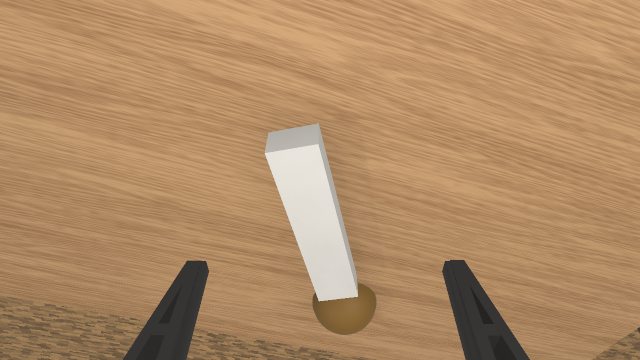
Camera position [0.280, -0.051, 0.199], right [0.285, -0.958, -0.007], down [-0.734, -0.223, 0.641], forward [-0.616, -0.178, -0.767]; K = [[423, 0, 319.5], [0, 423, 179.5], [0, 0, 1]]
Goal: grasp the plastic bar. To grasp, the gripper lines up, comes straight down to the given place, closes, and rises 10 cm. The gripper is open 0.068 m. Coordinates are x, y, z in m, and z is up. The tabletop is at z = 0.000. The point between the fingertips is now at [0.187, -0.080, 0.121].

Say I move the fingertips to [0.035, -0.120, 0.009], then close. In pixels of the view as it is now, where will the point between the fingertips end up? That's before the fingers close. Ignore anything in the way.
[315, 280]

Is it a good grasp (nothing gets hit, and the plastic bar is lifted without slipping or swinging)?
Yes.

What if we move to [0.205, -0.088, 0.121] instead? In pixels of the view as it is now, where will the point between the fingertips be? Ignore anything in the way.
[371, 230]

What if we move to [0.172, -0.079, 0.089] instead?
[310, 219]
